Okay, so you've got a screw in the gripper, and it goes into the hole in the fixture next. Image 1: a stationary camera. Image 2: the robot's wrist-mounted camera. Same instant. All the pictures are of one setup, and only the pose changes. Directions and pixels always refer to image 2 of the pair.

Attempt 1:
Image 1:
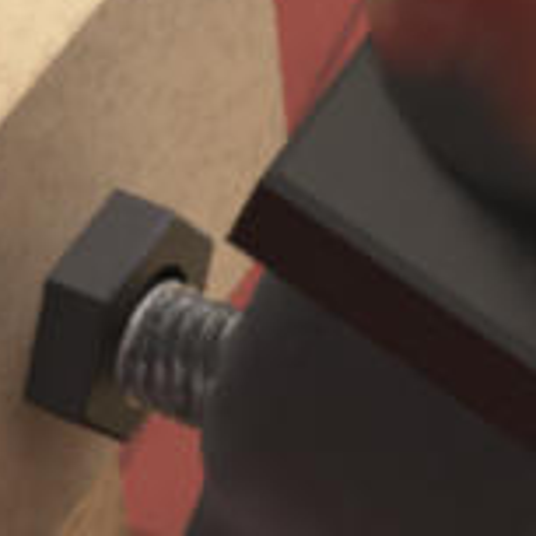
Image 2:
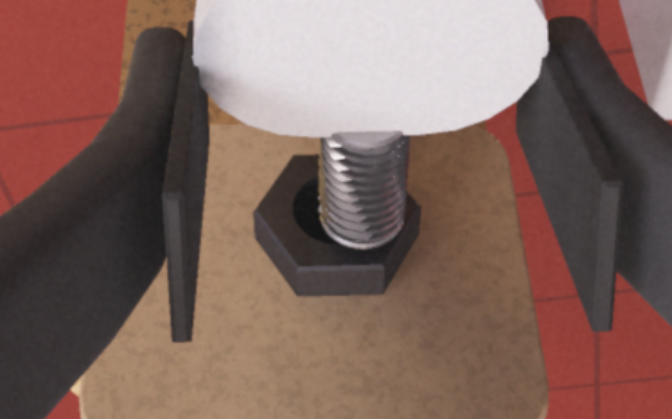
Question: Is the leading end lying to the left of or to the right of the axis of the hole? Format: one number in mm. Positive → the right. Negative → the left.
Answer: 3

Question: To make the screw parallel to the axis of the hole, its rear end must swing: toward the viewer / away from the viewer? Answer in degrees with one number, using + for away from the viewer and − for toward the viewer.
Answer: 0

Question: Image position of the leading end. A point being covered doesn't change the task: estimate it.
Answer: (361, 216)

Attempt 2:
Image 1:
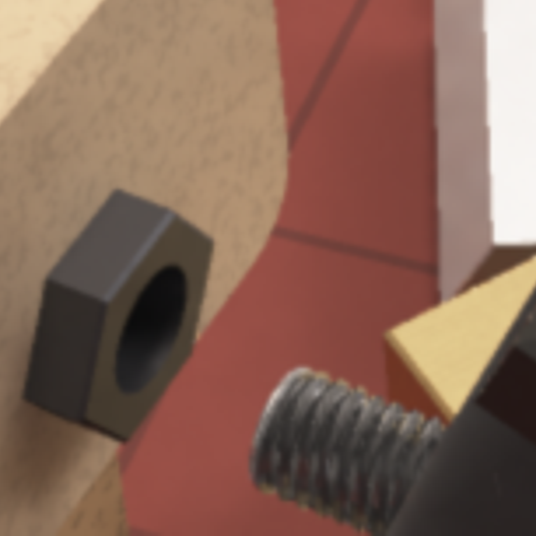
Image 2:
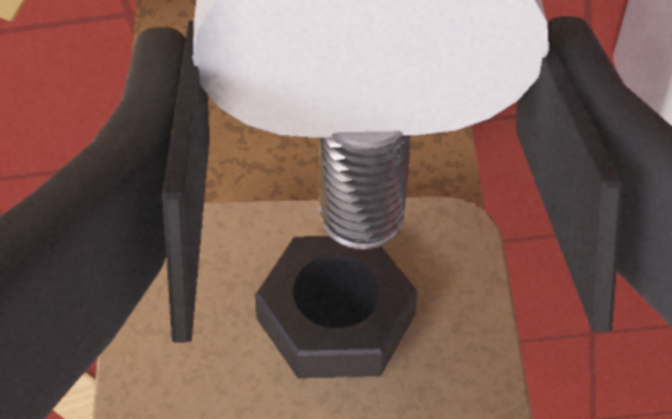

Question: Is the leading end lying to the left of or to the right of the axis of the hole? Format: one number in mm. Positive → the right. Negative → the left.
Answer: 3

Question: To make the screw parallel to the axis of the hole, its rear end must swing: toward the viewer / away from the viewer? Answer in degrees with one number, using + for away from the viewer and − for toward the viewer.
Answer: 0

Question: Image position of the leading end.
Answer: (361, 216)

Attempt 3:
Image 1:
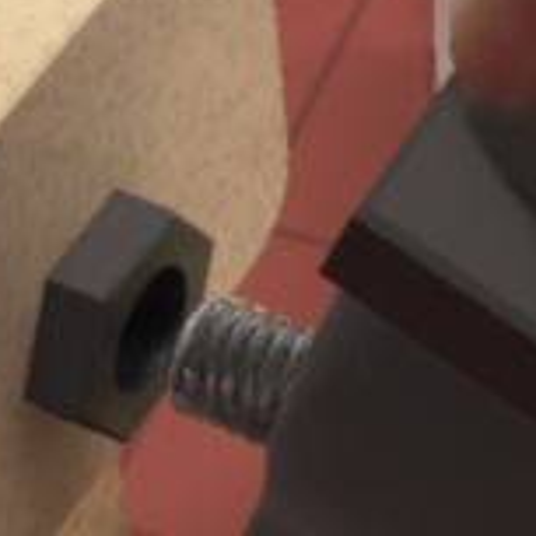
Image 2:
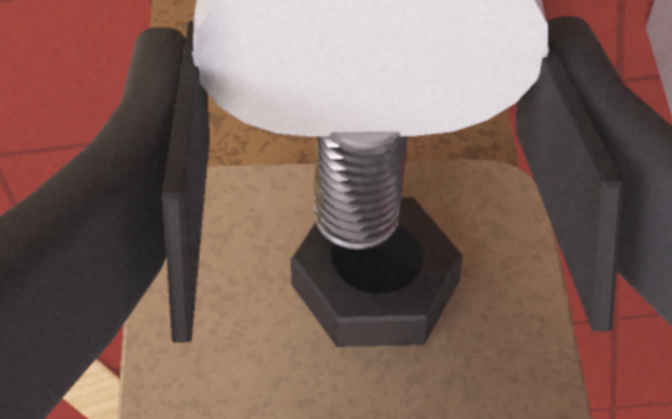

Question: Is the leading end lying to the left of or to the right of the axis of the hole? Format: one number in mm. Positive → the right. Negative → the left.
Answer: -3

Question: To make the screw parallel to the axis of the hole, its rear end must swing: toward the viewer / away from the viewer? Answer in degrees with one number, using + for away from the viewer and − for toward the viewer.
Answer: 0

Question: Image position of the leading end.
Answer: (356, 216)

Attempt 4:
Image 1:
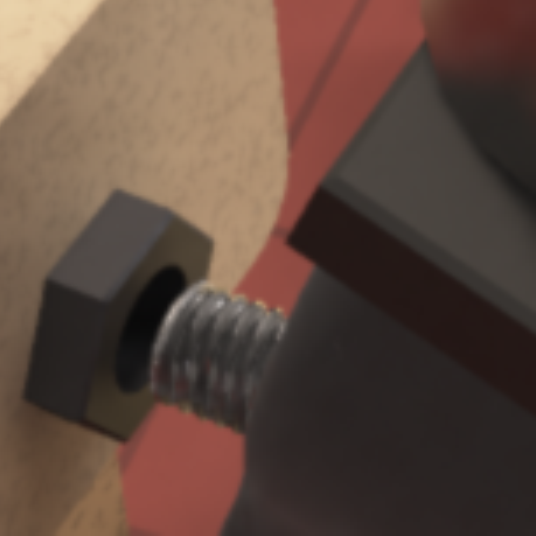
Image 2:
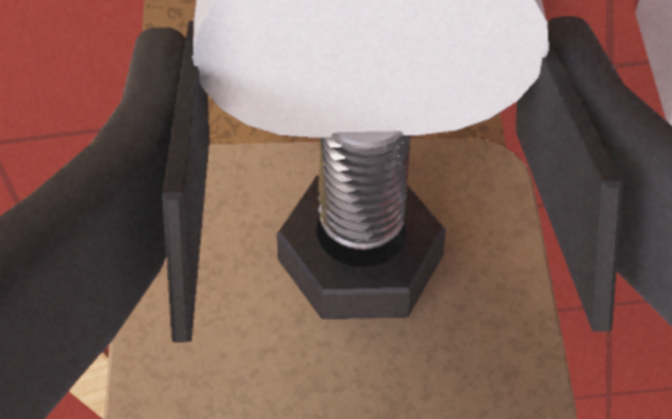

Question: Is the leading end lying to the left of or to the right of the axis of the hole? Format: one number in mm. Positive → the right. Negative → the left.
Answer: 0

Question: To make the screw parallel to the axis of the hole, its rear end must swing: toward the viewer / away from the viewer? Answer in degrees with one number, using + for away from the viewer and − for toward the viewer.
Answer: 0

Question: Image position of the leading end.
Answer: (361, 216)

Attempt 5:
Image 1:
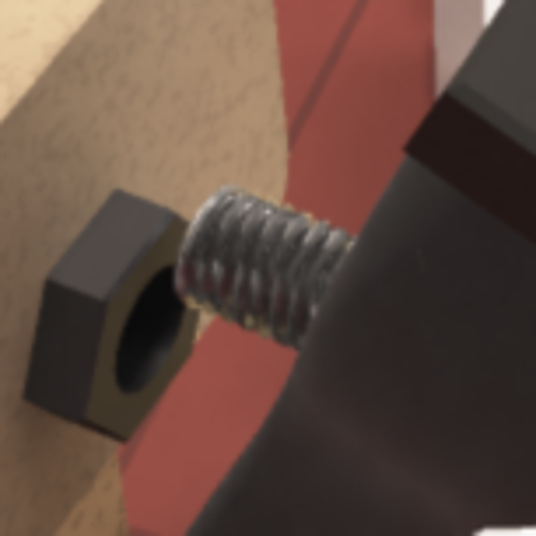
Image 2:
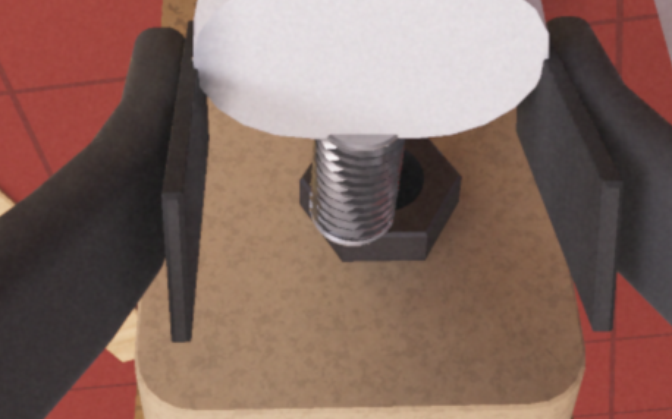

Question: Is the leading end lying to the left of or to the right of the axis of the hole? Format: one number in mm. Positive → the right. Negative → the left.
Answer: -3

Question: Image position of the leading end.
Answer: (351, 212)
